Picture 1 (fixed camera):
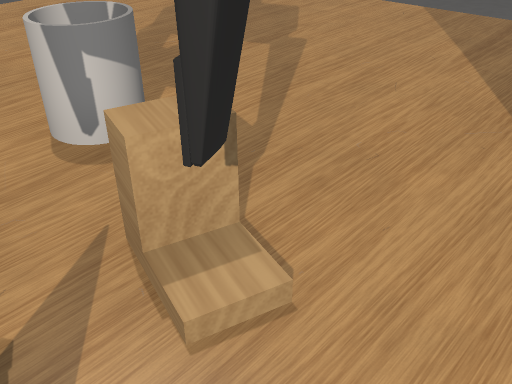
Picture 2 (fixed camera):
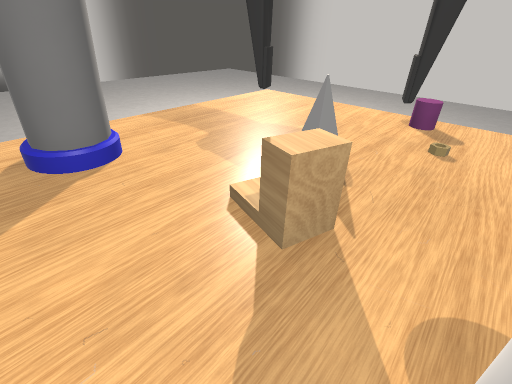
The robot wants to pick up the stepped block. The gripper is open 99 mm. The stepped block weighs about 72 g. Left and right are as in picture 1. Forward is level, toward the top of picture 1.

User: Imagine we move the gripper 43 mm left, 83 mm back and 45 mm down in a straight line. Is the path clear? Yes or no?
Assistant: Yes
